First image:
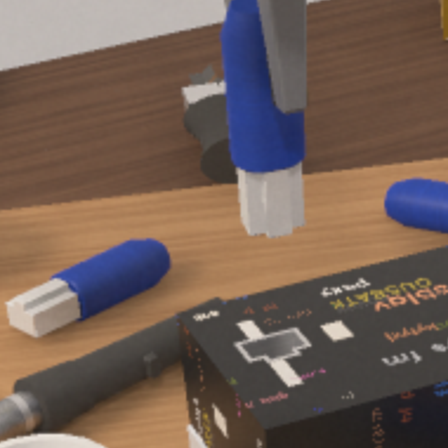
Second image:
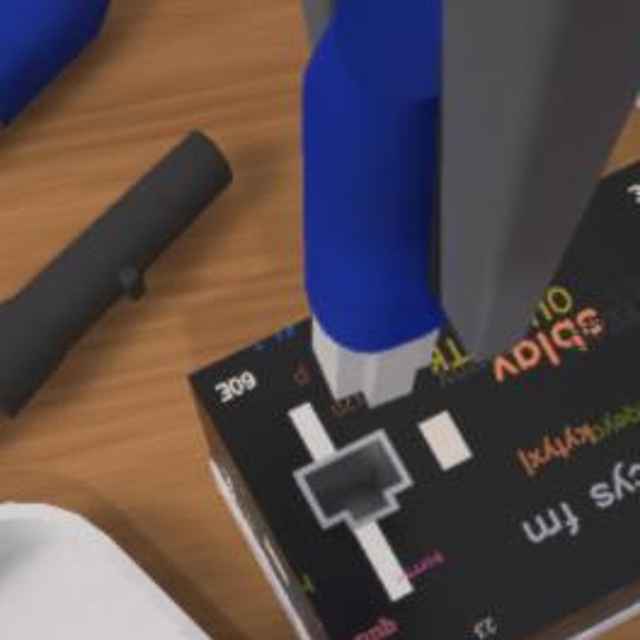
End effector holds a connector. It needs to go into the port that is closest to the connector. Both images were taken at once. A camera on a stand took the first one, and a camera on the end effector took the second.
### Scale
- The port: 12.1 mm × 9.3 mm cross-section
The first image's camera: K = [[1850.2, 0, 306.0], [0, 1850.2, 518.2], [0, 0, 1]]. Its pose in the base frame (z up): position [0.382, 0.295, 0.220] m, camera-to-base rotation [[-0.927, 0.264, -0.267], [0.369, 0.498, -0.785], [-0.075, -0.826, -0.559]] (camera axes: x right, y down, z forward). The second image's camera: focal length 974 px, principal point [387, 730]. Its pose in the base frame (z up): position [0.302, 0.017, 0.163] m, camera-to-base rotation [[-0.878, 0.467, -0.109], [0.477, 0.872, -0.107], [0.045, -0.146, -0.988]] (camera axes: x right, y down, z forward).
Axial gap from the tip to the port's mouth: 25.9 mm

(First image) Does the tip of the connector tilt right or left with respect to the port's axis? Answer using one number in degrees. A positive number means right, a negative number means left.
-1

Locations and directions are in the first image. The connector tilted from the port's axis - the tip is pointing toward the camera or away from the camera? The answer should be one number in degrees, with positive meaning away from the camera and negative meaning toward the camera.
5

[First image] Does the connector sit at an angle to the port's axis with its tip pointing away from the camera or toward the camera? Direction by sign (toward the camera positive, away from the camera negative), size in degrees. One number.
-5

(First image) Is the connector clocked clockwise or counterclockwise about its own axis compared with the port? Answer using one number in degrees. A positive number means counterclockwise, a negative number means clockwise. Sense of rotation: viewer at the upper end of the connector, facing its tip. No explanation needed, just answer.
-5

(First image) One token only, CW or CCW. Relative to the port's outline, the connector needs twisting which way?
CCW
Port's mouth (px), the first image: [272, 344]

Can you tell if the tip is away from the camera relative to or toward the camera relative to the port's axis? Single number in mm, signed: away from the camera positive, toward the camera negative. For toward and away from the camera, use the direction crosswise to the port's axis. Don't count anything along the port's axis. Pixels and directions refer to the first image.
3.2

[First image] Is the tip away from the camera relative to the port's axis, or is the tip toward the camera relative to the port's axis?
Away
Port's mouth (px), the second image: [353, 478]
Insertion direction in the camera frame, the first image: [0.07, 0.83, 0.56]
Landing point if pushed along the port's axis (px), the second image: [366, 454]
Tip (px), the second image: [371, 356]
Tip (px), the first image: [273, 224]
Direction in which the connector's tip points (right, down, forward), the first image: [0.05, 0.78, 0.62]
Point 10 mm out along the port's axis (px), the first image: [268, 302]
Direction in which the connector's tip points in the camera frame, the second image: [-0.08, 0.07, 0.99]
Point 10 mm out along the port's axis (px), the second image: [353, 447]
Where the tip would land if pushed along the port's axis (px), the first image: [283, 336]
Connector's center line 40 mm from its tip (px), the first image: [260, 39]

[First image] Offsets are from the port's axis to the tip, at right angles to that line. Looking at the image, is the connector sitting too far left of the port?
No

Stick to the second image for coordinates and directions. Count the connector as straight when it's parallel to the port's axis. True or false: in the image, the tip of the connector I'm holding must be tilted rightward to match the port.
True

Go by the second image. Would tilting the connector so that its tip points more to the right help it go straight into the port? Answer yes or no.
yes
